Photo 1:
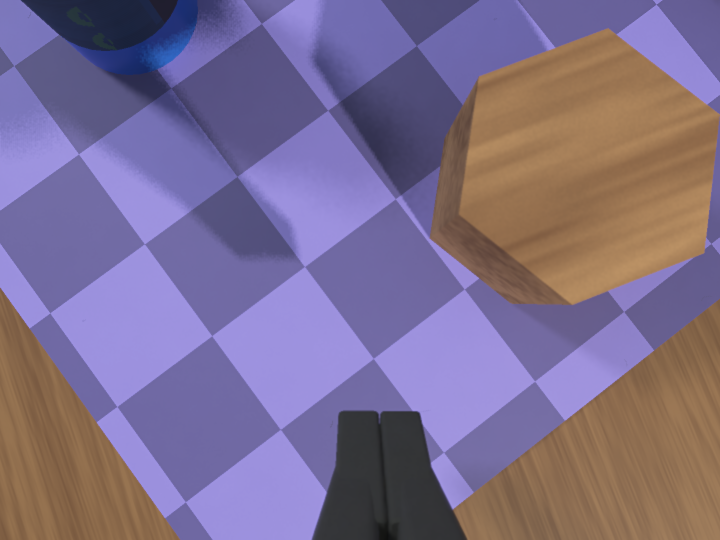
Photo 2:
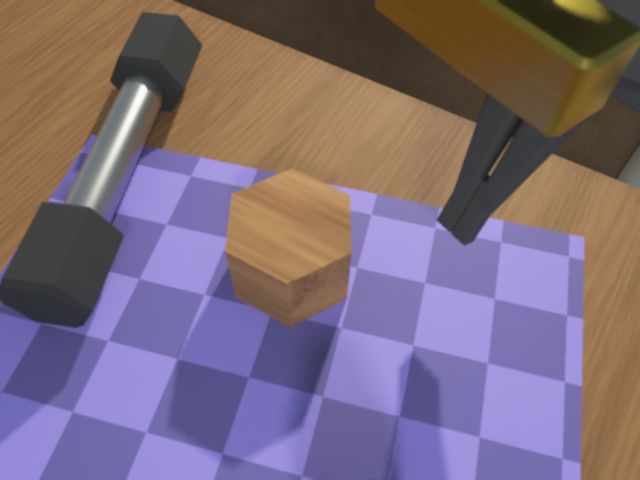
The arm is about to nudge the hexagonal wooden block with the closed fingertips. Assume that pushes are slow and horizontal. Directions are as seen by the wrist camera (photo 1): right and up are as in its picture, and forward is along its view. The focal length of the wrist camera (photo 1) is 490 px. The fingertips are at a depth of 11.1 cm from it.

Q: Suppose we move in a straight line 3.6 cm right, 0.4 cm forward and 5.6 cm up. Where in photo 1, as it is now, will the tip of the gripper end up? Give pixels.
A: (530, 180)

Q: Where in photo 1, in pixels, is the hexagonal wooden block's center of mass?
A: (552, 186)

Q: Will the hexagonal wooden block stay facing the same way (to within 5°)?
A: No
